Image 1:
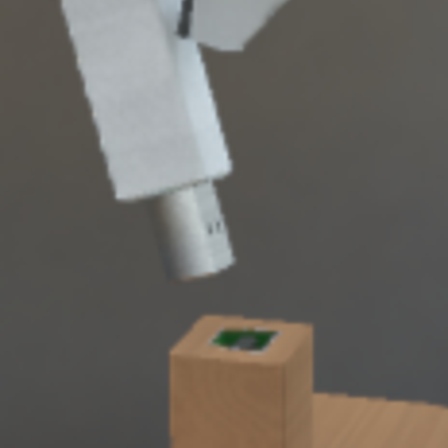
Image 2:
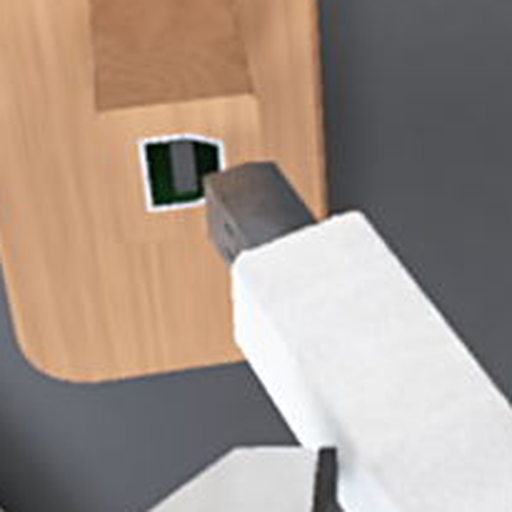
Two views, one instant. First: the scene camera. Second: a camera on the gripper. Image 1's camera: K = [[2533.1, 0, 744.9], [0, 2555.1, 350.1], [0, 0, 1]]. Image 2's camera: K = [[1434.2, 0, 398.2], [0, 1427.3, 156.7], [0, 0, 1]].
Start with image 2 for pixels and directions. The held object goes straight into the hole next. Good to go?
No. Swing the held object's tail end 18.1° left and 10.2° towards the camera, pivoting on its tip. Shift the held object 5.0 mm left and 3.3 mm away from the camera. Then guide it straight in.
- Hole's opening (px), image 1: (243, 339)
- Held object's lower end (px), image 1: (200, 275)
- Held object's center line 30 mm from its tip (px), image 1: (139, 57)
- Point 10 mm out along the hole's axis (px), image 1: (242, 270)
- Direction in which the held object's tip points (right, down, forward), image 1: [0.24, 0.96, 0.15]
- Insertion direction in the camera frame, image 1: [-0.06, 0.94, 0.34]
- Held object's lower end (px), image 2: (239, 192)
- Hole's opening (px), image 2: (184, 171)
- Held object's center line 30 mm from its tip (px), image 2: (395, 416)
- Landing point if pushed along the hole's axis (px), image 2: (228, 136)
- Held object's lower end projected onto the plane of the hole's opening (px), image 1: (201, 344)
